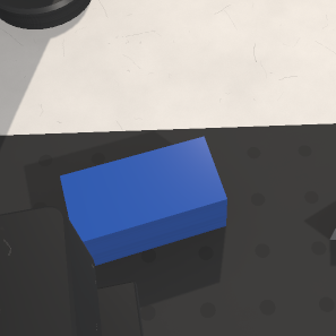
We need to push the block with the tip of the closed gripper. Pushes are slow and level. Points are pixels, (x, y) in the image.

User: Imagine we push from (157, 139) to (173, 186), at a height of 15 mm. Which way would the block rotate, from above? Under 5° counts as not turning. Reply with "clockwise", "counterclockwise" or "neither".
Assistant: clockwise

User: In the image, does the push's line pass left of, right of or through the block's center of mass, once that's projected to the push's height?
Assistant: Right of it

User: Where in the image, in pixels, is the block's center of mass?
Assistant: (146, 202)

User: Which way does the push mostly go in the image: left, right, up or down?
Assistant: down
